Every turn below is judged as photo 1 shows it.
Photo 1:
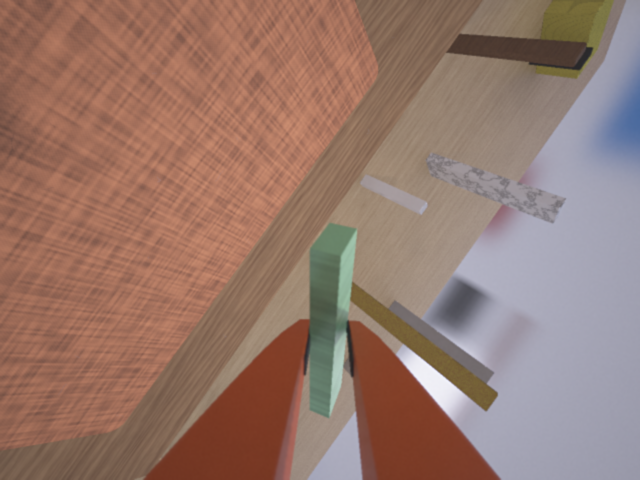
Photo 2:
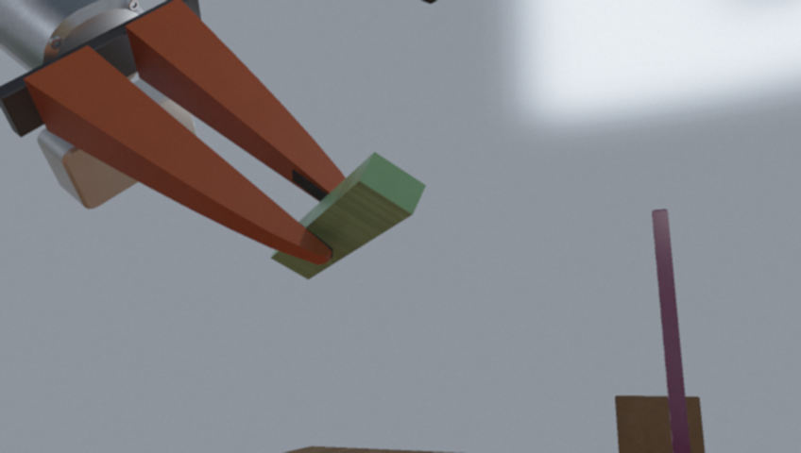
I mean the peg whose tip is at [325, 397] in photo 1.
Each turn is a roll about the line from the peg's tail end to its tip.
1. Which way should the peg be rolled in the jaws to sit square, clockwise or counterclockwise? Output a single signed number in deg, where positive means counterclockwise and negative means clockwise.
+19

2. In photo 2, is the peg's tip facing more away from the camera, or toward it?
toward

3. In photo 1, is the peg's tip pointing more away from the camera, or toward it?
away

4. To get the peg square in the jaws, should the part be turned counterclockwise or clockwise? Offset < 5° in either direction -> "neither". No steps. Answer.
counterclockwise
